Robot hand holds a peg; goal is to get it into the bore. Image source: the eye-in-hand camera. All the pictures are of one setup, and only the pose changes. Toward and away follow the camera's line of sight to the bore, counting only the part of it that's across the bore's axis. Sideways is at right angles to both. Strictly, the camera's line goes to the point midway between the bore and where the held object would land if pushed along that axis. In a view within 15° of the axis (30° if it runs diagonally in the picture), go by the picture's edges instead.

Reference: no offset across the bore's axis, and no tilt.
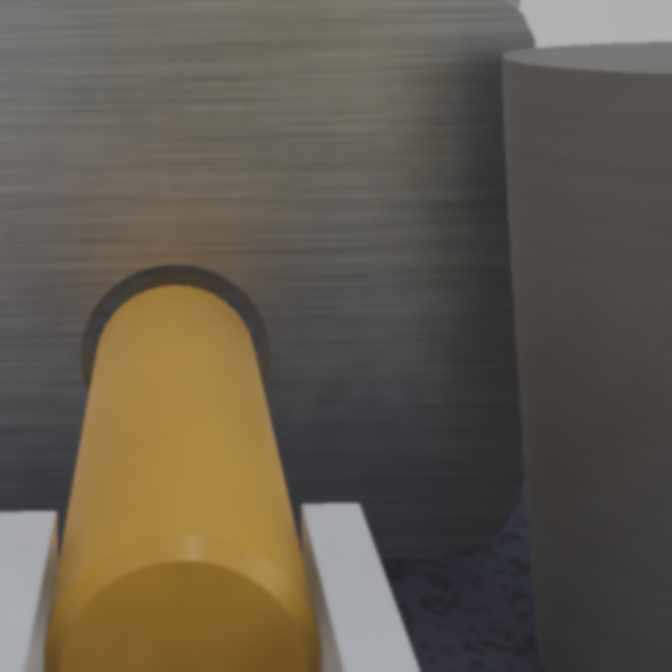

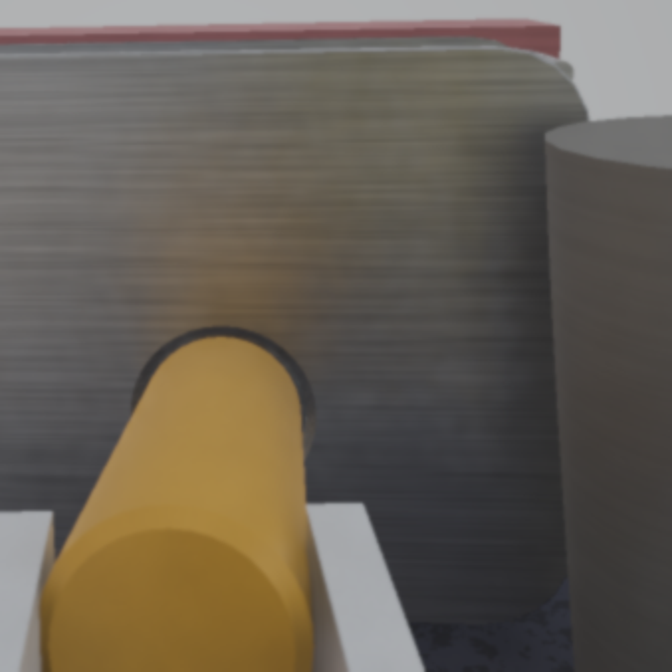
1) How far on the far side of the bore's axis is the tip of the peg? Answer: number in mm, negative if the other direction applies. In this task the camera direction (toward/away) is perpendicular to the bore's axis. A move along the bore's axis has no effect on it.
-2.4
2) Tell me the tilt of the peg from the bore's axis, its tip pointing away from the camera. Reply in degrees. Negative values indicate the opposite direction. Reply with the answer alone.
7.2
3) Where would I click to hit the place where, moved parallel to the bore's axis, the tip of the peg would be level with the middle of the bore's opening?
(223, 404)
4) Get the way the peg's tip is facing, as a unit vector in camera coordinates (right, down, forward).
[0.09, -0.06, 0.99]
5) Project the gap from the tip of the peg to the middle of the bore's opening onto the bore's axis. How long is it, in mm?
4.6 mm

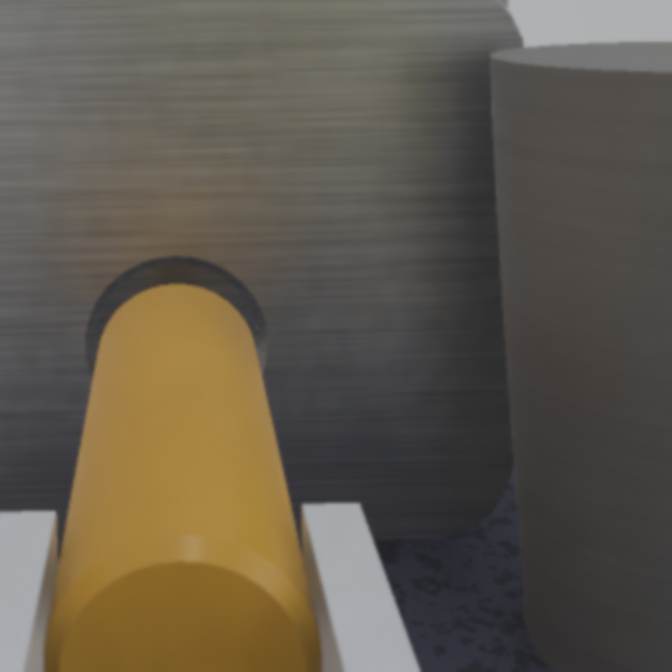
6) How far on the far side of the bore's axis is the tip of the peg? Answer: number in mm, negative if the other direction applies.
-0.7
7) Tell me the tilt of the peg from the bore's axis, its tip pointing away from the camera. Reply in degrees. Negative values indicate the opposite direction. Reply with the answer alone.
-0.2
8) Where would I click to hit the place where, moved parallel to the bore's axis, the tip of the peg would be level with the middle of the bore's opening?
(176, 341)
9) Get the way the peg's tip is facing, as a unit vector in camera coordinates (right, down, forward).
[-0.01, -0.19, 0.98]
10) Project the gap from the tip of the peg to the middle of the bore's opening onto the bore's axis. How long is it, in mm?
10.0 mm

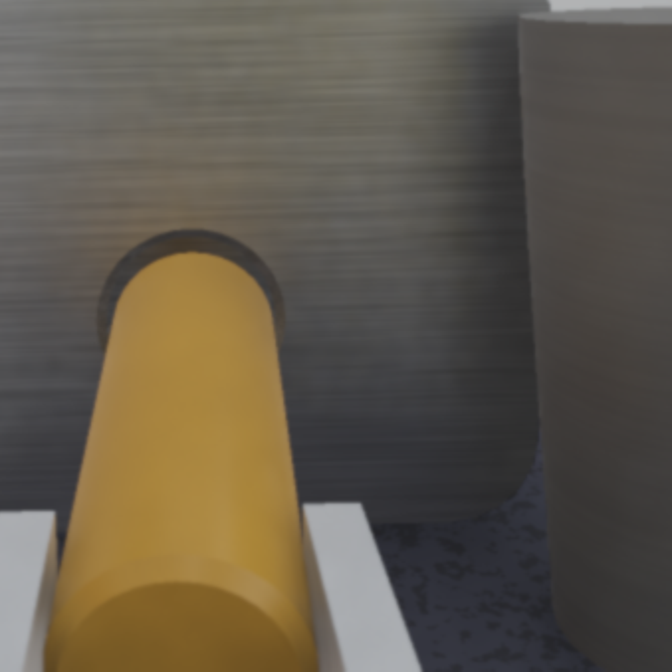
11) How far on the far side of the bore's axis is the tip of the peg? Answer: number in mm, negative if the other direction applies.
-0.4
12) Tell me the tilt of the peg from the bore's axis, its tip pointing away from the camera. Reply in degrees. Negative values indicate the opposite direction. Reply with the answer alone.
-4.7
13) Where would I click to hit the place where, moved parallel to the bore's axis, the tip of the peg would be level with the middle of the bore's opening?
(192, 319)
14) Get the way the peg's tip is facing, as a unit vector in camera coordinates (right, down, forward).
[0.02, -0.27, 0.96]
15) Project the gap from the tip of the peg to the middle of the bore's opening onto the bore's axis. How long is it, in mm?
3.8 mm

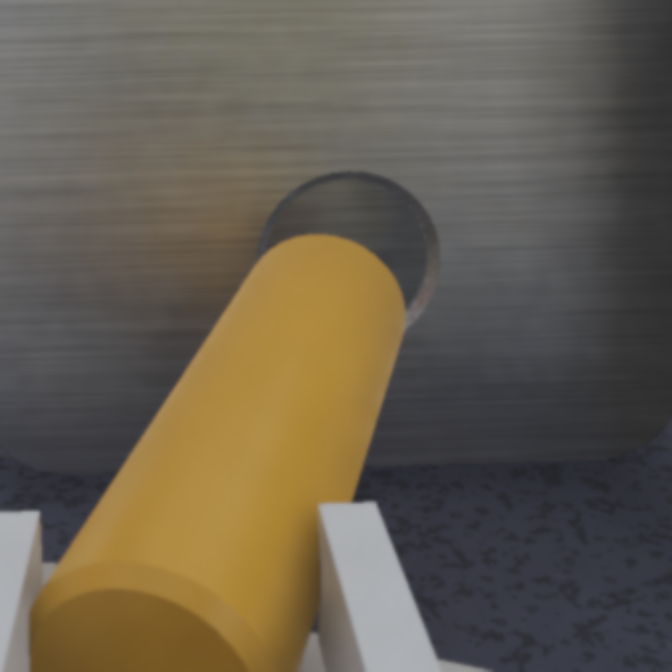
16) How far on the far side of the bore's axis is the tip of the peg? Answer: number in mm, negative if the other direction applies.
1.1
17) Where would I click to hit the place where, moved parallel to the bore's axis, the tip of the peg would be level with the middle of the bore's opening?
(315, 285)
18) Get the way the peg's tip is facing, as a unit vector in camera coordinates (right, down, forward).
[0.30, -0.31, 0.90]
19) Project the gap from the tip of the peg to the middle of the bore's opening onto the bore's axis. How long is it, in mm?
15.6 mm

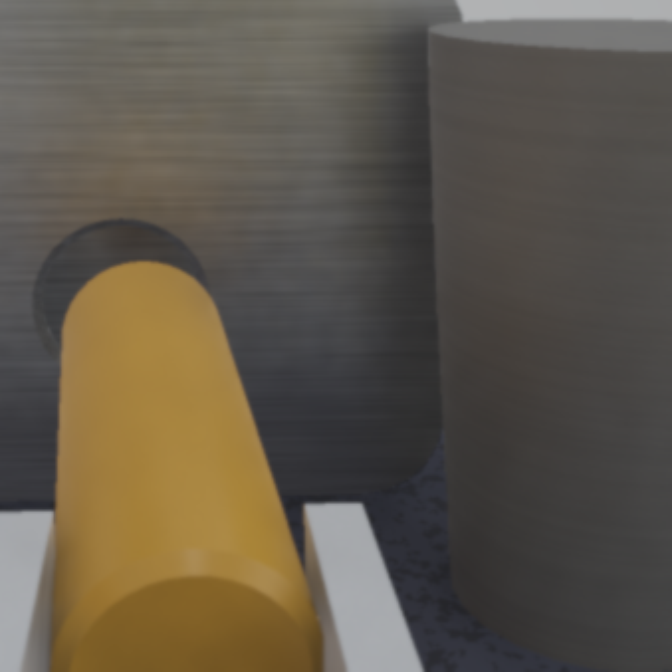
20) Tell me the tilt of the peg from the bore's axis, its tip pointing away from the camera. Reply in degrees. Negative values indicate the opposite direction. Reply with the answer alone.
-1.9
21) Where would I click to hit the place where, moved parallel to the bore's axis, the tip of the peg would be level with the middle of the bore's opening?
(140, 304)
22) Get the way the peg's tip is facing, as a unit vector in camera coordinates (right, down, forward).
[-0.08, -0.25, 0.97]
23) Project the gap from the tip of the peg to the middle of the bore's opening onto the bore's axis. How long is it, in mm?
18.6 mm

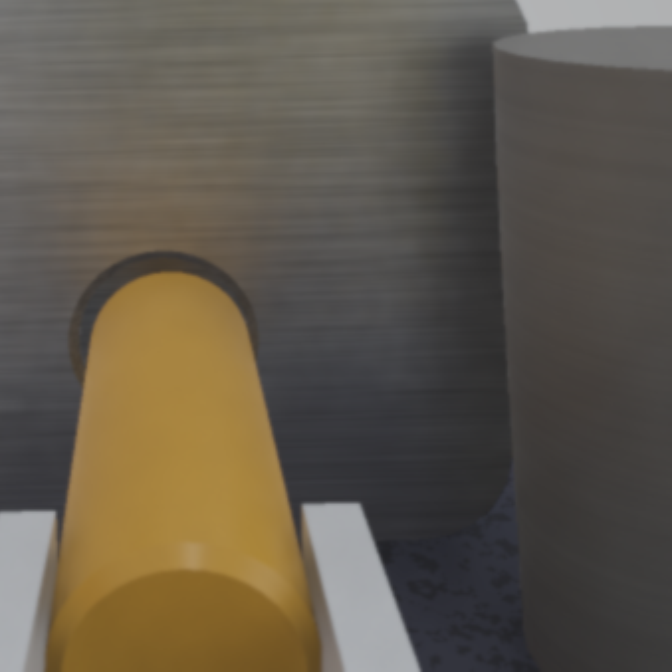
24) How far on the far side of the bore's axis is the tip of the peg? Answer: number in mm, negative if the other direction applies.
0.2
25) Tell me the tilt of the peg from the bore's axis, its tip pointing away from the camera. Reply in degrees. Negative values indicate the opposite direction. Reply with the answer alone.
0.2
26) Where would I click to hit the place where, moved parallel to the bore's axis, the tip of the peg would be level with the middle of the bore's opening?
(169, 343)
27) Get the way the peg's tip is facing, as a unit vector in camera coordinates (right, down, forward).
[-0.02, -0.22, 0.98]
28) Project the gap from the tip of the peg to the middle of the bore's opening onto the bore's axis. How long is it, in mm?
1.0 mm

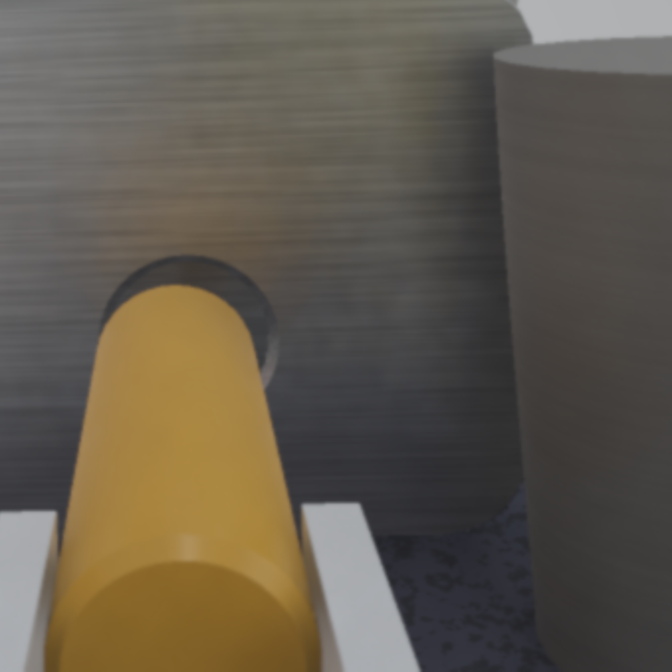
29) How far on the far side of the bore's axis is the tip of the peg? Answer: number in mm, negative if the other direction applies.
-0.8
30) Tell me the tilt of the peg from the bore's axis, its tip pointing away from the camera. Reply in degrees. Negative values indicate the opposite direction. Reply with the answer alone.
1.1
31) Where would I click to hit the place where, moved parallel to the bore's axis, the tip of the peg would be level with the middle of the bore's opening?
(178, 337)
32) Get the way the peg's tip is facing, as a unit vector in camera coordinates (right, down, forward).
[-0.01, -0.19, 0.98]
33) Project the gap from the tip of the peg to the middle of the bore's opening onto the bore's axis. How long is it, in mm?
13.0 mm
